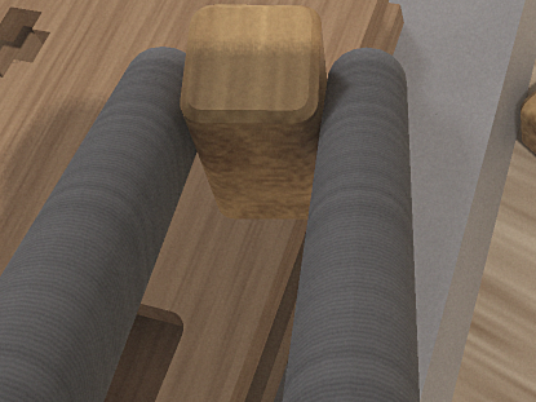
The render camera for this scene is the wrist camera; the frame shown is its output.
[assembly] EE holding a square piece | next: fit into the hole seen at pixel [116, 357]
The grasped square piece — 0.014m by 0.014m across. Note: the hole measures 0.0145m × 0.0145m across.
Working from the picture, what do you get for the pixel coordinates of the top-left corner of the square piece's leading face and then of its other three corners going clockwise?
(233, 125), (325, 126), (322, 214), (224, 214)
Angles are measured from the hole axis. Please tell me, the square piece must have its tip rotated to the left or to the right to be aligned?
To the right.
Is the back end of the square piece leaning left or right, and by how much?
Right, 8°
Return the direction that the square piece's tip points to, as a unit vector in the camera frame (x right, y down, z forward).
[0.00, 0.53, 0.85]
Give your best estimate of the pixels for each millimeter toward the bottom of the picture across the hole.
7.9
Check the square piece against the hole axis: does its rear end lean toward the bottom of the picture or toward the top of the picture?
down
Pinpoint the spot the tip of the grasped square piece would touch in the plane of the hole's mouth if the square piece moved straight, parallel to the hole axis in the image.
(295, 212)
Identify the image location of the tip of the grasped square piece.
(276, 169)
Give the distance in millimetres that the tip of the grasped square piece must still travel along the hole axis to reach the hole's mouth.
12 mm
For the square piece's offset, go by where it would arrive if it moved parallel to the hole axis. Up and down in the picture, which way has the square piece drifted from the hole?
Up
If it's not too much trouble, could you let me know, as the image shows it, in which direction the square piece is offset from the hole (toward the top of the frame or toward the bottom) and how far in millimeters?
Toward the top of the frame, 19 mm
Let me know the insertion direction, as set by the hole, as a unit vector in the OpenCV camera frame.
[0.13, 0.61, 0.78]
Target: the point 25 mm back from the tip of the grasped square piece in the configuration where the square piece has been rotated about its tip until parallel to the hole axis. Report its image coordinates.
(226, 54)
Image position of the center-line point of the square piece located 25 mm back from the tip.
(255, 74)
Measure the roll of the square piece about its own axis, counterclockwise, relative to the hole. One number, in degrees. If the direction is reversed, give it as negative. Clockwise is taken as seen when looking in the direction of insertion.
+16
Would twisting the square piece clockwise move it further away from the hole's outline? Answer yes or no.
No
